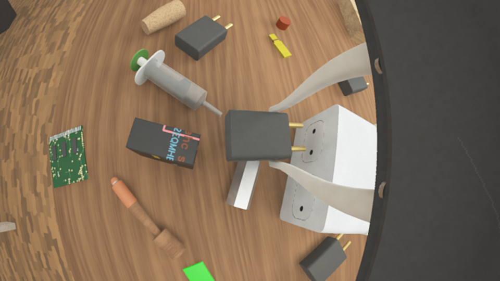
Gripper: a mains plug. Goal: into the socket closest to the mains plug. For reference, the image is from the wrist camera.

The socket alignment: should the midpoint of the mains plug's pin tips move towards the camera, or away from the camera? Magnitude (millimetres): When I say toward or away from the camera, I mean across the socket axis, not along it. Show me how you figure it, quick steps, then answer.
Tip at [303, 137], socket at [312, 141]
Gap along the axis ≈ 10.8 mm
Pushed straight in, it lands at [314, 141]
Its miss has a component of 1.3 px towards the camera
Scale that way ≈ 0.62 px/mm
Offset = 1.3 / 0.62 = 2.1 mm
Answer: away, 2.1 mm
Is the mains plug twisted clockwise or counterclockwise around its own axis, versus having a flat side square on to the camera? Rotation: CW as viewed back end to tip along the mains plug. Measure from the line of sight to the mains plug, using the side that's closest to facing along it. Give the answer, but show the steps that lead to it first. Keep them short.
Across its tip, its midline runs from [302, 123] to [305, 151]
Square to the camera, that would run from [303, 122] to [303, 151]
So it's rolled about 13° counterclockwise
Answer: counterclockwise
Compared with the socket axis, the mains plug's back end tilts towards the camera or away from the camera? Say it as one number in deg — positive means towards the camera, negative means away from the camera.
7
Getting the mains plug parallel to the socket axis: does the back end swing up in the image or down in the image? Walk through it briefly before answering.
Tip at [303, 137]
50 mm back along its center line: [243, 136]
If it were straight, that would be at [245, 115]
The difference has a component of 19.5 px down in the image
At about 1.41 px/mm, that's 19.5 / 1.41 = 13.8 mm
Its back end leans asin(13.8 / 50) = 16° that way, so its tip points up in the image
Answer: up
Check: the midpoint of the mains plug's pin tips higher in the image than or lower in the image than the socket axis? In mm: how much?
higher, 0.9 mm
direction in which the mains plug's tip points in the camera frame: [0.94, 0.00, 0.33]
